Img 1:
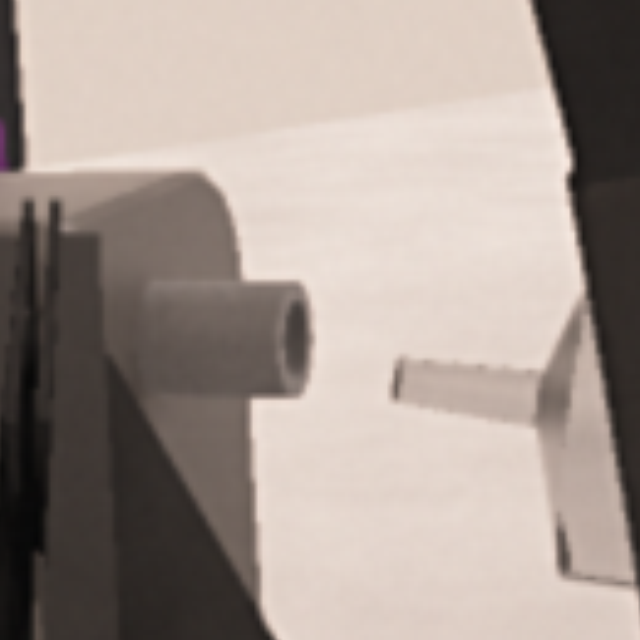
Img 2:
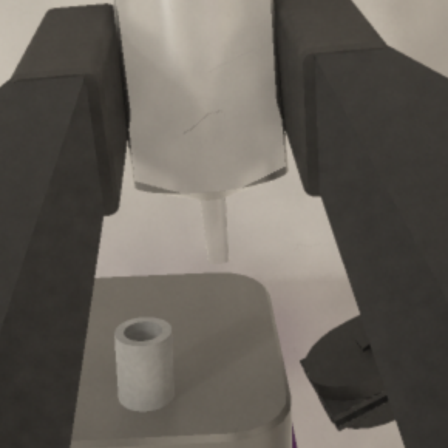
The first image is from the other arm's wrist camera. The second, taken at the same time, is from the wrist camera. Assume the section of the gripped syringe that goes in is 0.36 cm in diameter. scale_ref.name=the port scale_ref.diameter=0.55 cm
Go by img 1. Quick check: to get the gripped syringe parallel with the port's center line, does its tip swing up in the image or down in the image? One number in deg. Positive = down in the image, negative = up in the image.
7.4
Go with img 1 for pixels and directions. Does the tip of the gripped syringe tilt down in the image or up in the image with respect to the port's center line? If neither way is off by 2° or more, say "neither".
up
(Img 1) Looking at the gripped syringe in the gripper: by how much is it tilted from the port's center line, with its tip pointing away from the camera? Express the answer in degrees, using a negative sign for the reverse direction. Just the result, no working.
-5.1
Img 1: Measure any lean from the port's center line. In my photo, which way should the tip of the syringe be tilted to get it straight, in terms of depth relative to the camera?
Away from the camera
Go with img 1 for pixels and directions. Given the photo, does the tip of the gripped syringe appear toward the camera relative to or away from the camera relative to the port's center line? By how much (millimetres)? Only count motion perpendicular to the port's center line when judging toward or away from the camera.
toward, 10.7 mm
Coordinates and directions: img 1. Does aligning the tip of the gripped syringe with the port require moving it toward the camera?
no
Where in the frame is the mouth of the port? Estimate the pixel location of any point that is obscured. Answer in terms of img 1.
(296,339)
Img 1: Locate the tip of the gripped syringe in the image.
(396,379)
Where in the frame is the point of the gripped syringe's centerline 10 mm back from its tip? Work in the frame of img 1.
(555,401)
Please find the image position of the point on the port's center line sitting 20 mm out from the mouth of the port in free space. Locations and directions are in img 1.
(587,340)
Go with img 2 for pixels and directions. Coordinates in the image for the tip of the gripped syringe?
(218,261)
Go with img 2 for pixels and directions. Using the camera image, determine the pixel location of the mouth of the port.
(143,331)
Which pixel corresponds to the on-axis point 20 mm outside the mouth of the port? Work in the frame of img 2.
(135,196)
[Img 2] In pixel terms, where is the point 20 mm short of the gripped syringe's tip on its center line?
(205,118)
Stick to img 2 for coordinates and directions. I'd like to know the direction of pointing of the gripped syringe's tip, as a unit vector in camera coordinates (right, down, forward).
[0.09, 0.99, 0.09]
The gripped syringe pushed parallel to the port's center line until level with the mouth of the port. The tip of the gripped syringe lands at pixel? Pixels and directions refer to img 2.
(220,326)
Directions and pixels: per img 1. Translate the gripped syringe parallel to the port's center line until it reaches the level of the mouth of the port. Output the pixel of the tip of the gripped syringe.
(245,378)
